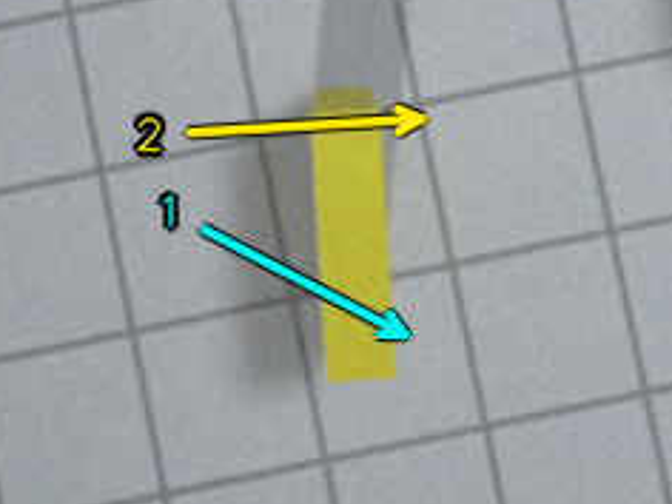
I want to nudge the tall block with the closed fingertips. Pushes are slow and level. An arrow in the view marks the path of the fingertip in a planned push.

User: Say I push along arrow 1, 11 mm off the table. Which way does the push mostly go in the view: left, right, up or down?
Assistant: right

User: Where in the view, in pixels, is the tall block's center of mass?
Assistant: (349, 216)

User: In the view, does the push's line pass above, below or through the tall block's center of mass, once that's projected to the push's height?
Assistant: Below it

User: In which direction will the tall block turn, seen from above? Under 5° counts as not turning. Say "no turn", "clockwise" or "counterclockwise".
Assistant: counterclockwise
